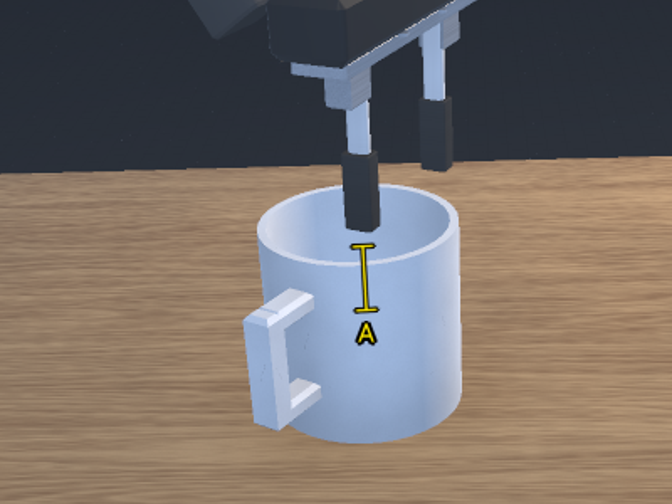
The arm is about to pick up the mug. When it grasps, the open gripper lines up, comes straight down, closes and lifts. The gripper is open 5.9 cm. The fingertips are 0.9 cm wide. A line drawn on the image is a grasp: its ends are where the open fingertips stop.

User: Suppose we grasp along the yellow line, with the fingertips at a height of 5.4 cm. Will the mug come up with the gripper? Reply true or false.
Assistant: false
